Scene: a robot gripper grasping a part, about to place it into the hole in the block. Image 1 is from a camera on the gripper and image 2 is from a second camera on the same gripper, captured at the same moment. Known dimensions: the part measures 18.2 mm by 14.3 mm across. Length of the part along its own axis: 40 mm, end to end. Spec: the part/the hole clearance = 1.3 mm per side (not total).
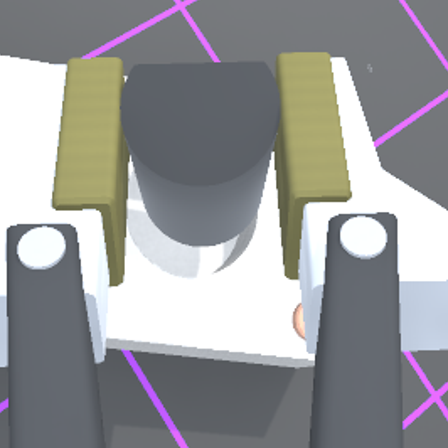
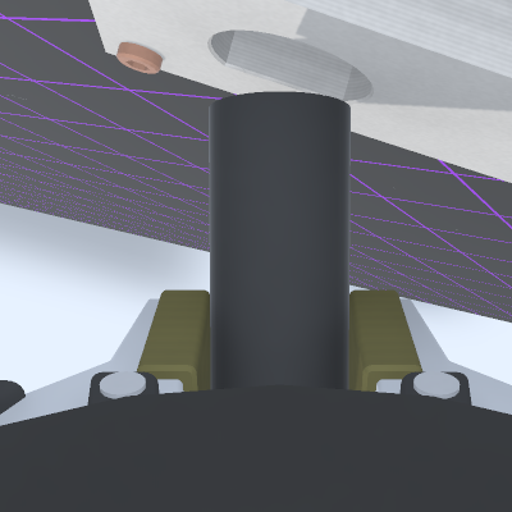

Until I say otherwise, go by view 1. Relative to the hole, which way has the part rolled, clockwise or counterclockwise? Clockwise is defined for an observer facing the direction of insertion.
Counterclockwise

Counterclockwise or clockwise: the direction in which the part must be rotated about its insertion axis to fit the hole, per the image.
clockwise

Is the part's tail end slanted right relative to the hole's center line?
No

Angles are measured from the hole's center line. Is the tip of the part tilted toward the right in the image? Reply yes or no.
yes

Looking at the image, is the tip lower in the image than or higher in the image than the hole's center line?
Higher
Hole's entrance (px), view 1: (193, 205)
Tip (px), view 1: (202, 184)
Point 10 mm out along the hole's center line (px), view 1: (211, 193)
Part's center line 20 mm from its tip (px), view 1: (201, 150)
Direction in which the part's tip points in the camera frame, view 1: [-0.03, 0.40, 0.91]
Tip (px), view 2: (279, 110)
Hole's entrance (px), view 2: (290, 70)
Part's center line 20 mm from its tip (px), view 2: (279, 268)
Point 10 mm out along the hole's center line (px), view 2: (268, 149)
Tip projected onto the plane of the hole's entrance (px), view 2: (289, 76)
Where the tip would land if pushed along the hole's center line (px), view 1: (194, 190)
